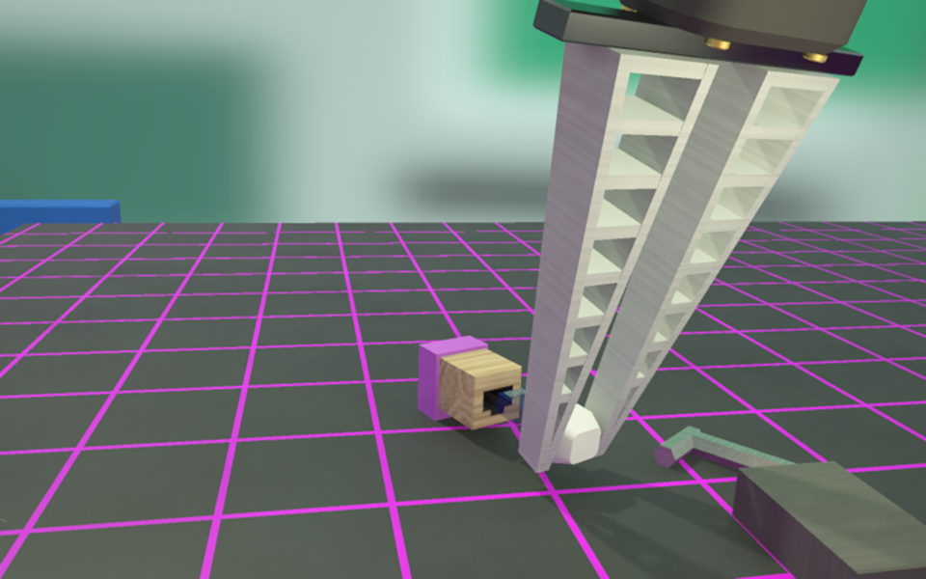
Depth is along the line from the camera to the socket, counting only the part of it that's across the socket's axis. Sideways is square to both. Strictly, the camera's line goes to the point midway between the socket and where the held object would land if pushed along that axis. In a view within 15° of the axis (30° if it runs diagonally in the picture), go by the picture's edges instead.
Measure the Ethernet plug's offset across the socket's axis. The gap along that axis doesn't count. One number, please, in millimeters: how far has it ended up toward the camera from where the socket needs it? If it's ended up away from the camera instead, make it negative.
+2.0 mm
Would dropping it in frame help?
Yes
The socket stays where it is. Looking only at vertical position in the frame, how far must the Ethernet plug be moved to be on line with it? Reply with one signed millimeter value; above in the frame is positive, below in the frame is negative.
-1.9 mm
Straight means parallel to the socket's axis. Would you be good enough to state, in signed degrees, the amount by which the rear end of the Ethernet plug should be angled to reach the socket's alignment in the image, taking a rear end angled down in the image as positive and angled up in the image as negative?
-2°
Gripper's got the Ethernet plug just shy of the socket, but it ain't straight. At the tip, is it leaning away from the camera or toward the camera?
Toward
